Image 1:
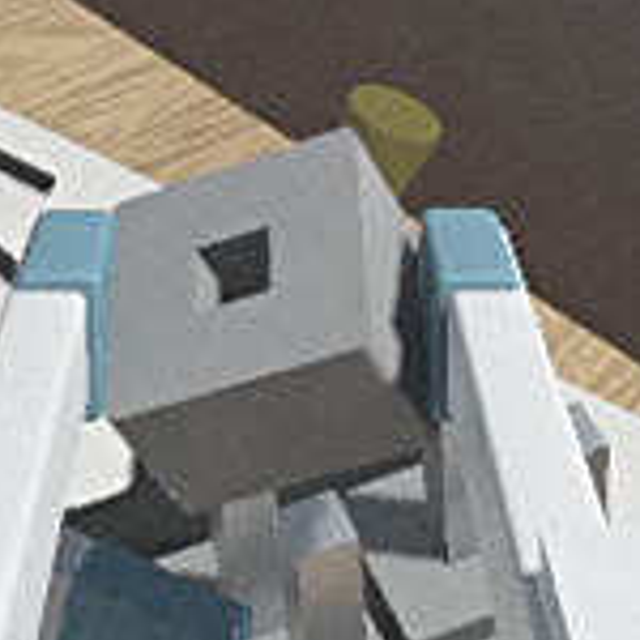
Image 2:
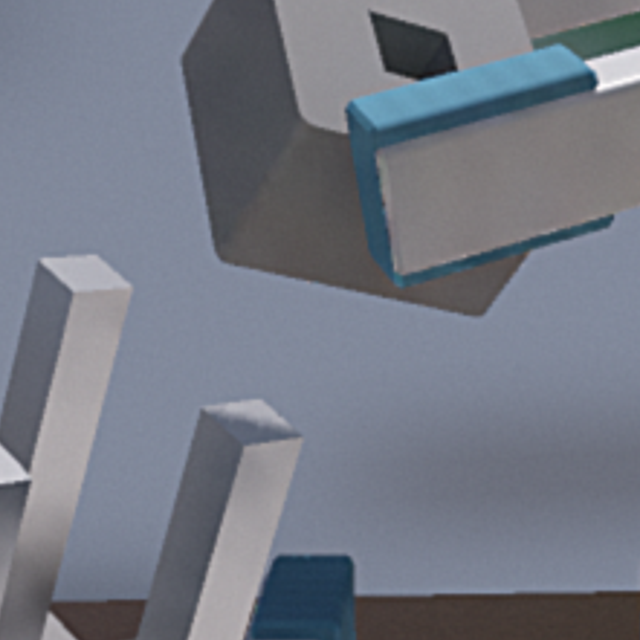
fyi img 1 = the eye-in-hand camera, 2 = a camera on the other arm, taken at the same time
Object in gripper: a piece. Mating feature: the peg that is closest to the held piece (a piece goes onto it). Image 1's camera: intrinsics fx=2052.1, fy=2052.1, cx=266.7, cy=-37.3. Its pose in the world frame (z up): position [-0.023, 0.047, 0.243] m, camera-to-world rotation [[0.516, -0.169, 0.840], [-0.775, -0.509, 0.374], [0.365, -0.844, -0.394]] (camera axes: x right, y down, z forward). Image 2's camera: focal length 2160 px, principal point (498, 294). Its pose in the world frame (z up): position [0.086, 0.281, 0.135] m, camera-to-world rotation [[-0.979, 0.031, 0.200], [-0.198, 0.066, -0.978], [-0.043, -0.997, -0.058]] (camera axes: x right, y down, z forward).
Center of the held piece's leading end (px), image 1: (303, 368)
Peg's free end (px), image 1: (315, 524)
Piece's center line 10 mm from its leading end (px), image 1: (260, 309)
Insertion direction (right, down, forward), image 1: [0.08, 0.81, 0.58]
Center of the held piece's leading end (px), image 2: (330, 186)
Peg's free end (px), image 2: (252, 422)
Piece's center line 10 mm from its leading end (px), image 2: (382, 105)
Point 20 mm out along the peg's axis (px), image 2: (309, 228)
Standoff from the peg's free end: 24.1 mm
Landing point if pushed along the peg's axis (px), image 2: (261, 420)
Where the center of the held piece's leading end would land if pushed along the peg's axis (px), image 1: (319, 531)

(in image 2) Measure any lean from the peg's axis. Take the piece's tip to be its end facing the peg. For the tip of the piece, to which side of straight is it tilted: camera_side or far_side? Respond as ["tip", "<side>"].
["tip", "far_side"]

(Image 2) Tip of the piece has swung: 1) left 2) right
1

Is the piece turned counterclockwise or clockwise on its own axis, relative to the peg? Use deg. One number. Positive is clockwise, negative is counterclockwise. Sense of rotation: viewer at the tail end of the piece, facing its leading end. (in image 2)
21.0

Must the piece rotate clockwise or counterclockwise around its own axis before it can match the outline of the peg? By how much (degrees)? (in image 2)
21.0° counterclockwise

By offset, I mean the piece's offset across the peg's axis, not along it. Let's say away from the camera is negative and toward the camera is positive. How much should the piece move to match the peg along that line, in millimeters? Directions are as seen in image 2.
+0.8 mm

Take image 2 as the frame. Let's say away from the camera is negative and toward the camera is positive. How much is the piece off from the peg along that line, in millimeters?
-0.8 mm

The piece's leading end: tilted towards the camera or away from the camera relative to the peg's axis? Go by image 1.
Away

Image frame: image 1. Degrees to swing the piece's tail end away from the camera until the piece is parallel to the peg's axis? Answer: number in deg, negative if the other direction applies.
5.3
